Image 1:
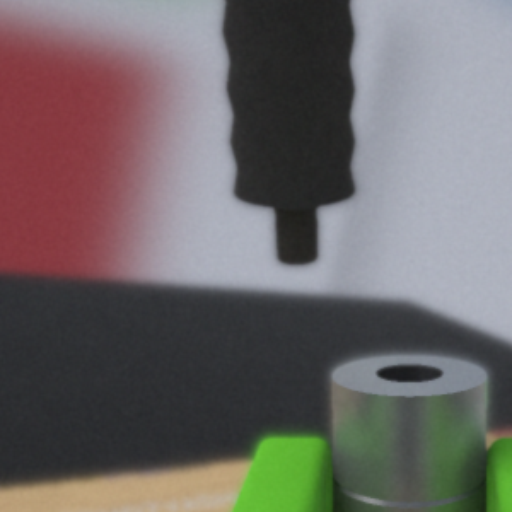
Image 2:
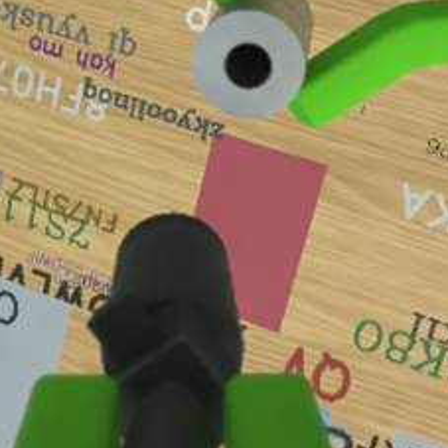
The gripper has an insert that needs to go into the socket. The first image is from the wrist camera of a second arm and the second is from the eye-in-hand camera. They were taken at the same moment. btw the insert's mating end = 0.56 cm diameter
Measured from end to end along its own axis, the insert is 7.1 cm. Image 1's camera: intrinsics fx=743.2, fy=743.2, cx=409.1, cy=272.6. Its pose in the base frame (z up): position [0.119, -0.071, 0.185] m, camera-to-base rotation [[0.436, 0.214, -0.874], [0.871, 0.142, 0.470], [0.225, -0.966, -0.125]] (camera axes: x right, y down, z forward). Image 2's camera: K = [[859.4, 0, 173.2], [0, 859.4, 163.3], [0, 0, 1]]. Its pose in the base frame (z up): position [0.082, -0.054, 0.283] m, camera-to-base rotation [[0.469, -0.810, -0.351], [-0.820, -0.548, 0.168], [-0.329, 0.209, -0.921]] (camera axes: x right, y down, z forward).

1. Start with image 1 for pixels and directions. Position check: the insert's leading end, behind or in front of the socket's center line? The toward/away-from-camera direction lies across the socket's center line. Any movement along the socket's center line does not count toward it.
behind
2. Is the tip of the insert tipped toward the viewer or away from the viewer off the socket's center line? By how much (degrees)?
away, 15°
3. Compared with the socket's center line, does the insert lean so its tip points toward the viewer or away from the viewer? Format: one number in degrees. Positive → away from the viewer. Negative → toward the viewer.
15
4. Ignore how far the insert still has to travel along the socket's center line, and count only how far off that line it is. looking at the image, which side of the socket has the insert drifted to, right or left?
left
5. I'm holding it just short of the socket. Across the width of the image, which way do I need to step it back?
To the right.
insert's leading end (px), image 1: (297, 258)
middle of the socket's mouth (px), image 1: (409, 372)
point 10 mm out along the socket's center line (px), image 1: (409, 275)
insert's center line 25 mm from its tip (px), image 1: (290, 57)
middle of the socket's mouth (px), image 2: (248, 66)
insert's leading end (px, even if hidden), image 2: (171, 245)
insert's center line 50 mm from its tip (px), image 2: (172, 430)
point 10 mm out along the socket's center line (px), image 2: (238, 88)
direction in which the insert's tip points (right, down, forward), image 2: [0.00, -0.23, 0.97]
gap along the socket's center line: 9.1 mm
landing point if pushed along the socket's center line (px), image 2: (183, 217)
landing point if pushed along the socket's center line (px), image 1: (299, 327)
